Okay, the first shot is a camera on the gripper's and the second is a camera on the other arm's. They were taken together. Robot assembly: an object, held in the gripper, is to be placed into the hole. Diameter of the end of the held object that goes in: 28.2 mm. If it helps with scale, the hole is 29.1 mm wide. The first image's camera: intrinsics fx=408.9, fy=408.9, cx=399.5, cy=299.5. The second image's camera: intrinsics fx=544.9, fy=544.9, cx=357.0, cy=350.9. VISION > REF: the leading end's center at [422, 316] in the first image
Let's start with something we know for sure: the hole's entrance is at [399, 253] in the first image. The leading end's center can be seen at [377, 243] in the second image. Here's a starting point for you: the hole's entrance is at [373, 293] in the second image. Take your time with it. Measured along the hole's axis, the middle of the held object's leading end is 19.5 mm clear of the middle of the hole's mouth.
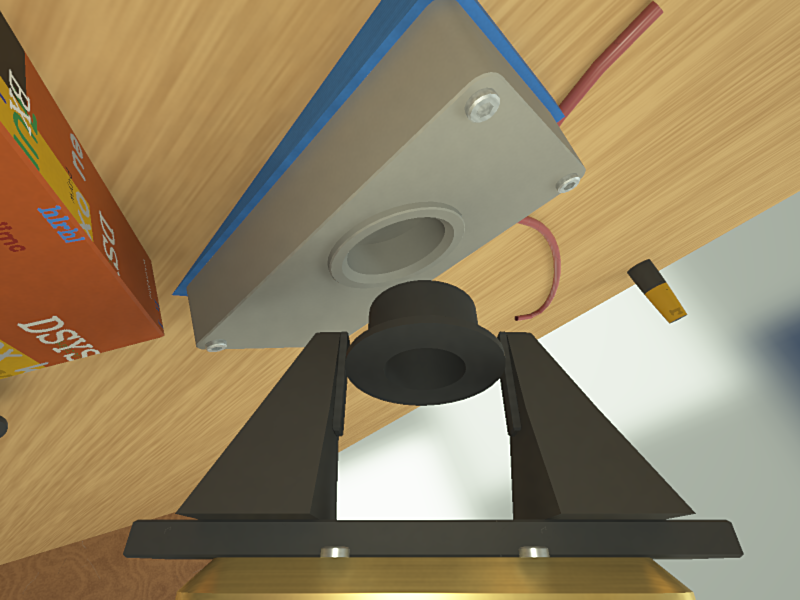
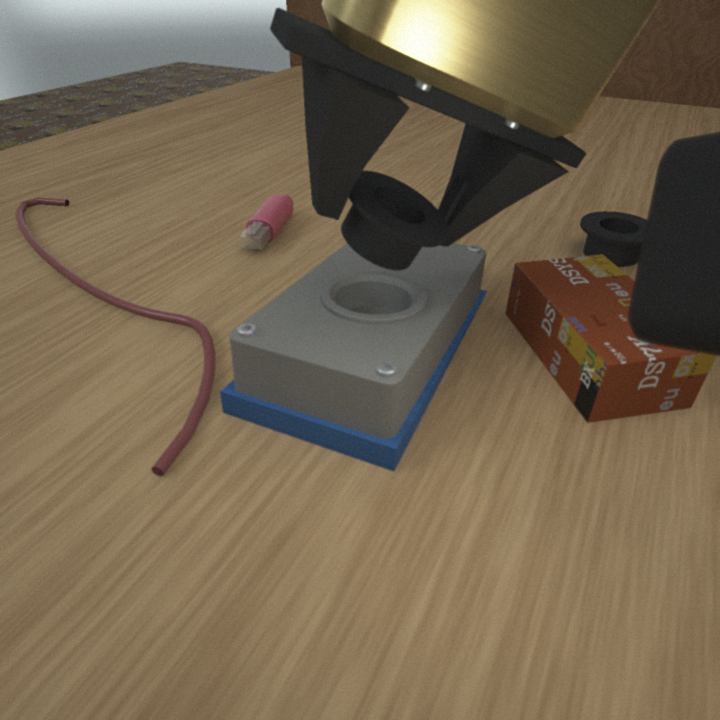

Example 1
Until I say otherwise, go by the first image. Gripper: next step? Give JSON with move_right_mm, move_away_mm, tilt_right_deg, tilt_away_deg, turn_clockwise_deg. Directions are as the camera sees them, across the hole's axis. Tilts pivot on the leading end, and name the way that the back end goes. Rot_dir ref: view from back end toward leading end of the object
{"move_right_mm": 0.3, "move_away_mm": -0.1, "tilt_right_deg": 15, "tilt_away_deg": 22, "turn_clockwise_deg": 0}
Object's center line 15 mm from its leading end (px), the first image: [424, 365]
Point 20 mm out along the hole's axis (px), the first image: [423, 317]
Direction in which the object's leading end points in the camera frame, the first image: [0.00, -0.77, 0.64]
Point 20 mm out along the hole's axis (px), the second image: [376, 242]
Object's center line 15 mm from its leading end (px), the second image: [397, 208]
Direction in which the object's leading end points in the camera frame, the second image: [-0.44, 0.66, 0.61]
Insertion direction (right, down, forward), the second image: [-0.03, 0.84, 0.54]
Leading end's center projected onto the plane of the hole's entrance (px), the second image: [374, 292]
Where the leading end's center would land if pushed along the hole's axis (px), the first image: [398, 254]
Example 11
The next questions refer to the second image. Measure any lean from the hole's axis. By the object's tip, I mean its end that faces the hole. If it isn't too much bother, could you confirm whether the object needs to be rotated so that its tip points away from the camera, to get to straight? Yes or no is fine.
No
